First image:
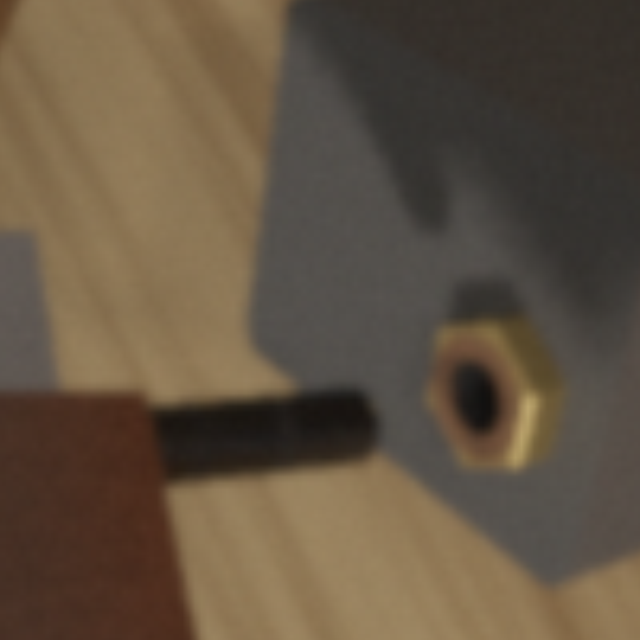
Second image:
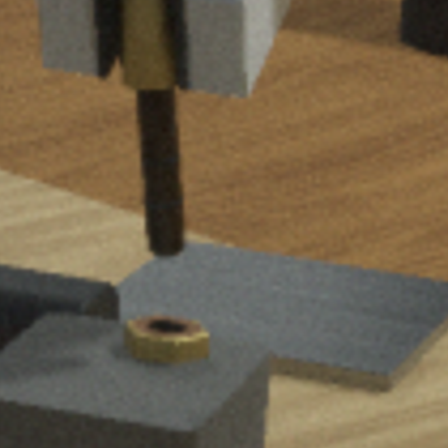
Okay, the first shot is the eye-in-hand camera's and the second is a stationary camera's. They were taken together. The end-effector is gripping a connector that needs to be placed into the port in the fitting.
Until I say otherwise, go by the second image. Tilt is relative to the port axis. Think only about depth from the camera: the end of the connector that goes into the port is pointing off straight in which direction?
Away from the camera

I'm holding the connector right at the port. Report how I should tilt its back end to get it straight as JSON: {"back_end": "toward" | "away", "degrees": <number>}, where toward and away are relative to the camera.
{"back_end": "away", "degrees": 5}

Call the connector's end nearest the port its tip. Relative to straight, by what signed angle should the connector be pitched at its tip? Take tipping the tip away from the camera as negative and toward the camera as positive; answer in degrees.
+5°

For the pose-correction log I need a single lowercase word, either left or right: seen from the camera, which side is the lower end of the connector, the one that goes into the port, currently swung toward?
right
